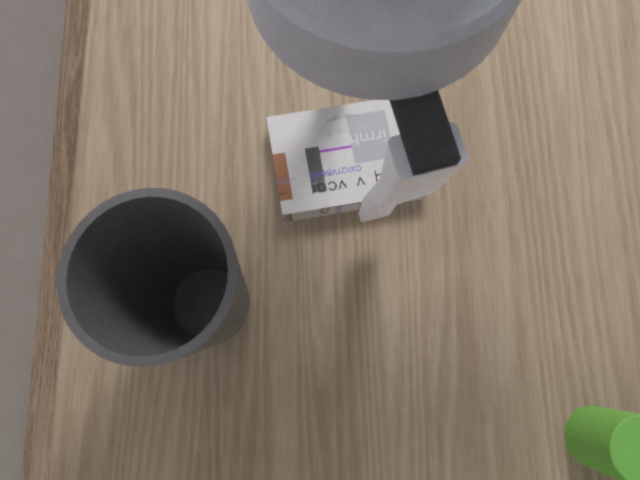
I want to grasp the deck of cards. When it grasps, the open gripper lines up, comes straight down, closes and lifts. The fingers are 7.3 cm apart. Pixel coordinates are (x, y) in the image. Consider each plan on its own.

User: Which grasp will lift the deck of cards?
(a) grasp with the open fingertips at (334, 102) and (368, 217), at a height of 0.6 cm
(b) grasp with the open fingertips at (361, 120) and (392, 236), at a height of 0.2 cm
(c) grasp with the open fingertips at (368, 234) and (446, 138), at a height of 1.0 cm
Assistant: (a)

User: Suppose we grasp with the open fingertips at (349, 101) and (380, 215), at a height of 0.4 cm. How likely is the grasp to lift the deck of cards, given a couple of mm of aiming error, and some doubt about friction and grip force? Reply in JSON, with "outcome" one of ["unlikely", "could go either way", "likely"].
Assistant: {"outcome": "likely"}

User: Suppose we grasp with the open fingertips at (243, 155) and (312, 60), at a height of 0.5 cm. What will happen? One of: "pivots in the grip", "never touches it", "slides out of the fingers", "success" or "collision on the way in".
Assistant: slides out of the fingers

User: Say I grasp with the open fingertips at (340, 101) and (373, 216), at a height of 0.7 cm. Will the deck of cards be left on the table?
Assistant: No.

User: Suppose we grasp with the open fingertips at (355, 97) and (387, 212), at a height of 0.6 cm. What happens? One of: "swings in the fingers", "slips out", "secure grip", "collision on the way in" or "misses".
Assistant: secure grip

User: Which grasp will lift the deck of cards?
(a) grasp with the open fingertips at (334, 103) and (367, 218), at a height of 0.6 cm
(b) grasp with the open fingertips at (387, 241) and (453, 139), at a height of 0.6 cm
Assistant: (a)

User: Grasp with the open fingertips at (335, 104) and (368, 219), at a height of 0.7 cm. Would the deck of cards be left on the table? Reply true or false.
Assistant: false
